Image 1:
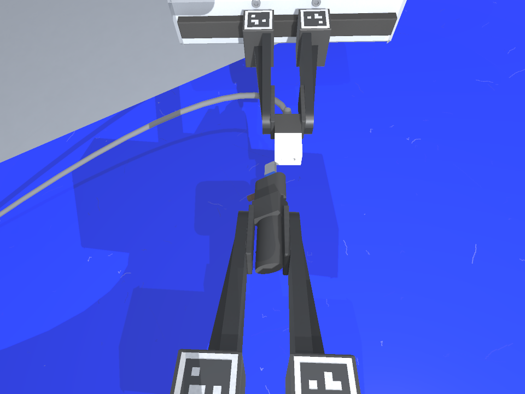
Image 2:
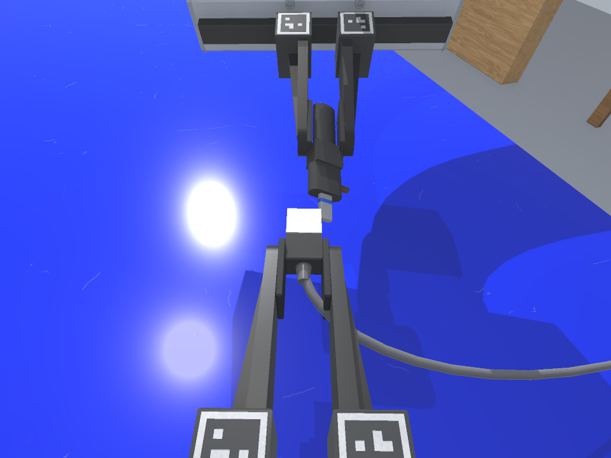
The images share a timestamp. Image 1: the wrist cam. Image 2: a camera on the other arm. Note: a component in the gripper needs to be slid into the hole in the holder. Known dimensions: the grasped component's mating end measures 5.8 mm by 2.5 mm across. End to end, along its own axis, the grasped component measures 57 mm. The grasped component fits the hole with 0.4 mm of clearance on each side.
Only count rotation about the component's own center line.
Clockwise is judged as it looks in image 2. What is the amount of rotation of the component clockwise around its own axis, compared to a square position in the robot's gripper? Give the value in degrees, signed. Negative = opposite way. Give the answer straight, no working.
+31
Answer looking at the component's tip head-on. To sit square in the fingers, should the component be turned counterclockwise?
Yes
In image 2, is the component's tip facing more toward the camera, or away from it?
Toward
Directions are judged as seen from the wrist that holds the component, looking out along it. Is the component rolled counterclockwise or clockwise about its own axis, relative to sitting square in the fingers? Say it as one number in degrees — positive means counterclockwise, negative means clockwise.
+31
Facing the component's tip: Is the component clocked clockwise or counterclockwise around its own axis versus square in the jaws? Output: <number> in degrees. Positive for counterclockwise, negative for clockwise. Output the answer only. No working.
-31
